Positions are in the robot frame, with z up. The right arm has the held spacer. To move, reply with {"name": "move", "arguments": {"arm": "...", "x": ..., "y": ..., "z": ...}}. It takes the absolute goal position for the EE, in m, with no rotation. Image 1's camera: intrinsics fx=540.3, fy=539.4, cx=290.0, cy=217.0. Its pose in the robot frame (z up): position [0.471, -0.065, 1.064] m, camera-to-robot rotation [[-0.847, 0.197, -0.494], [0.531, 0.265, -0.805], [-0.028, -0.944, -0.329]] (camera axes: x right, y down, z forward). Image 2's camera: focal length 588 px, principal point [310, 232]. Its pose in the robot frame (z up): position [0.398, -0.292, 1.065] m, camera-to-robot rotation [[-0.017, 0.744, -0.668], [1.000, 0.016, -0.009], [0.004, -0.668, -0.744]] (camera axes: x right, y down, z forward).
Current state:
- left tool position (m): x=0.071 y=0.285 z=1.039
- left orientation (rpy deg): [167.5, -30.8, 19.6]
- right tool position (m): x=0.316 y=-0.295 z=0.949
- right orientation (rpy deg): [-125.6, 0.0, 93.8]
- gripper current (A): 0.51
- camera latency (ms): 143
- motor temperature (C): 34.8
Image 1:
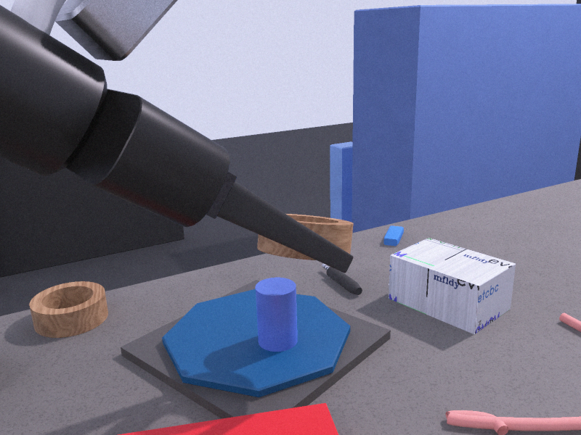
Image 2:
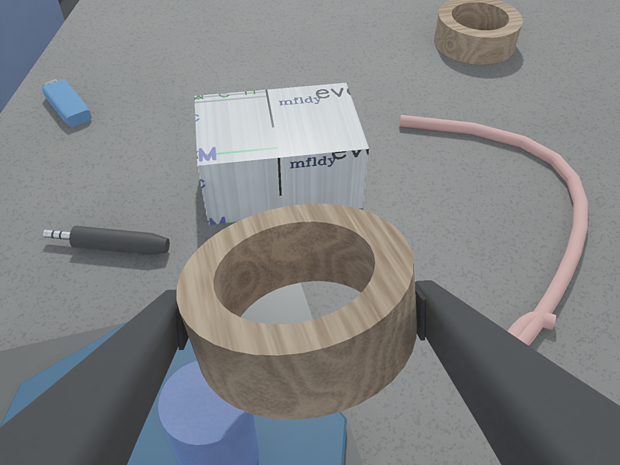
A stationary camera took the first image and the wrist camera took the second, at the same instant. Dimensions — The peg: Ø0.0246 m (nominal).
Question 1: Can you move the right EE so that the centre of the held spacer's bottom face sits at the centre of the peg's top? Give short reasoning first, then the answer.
Now at x=0.316 y=-0.295 z=0.949
Move by x=0.003 y=-0.027 z=-0.031
x: 0.316 + 0.003 = 0.319
y: -0.295 - 0.027 = -0.322
z: 0.949 - 0.031 = 0.918
Answer: {"name": "move", "arguments": {"arm": "right", "x": 0.319, "y": -0.322, "z": 0.918}}
